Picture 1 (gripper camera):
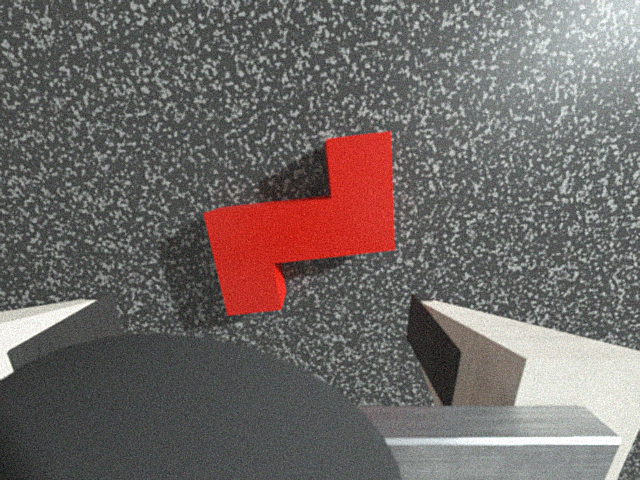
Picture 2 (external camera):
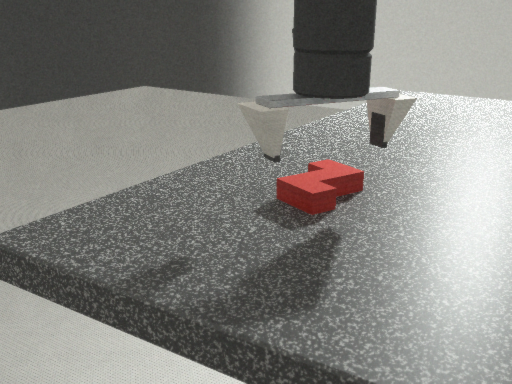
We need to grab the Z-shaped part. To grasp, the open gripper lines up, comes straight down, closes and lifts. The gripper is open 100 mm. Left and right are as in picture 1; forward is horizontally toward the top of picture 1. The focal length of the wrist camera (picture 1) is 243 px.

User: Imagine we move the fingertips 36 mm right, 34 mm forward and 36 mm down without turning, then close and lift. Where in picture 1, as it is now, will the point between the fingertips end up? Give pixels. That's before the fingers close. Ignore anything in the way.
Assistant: (355, 205)

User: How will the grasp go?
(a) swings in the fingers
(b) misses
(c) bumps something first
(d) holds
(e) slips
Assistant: c

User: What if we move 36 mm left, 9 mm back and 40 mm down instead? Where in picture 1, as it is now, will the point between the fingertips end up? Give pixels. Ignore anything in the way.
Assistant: (212, 288)

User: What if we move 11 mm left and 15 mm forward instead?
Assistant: (227, 276)

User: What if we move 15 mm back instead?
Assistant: (267, 352)

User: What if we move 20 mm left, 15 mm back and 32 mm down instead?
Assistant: (238, 307)

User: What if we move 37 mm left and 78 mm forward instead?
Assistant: (107, 56)
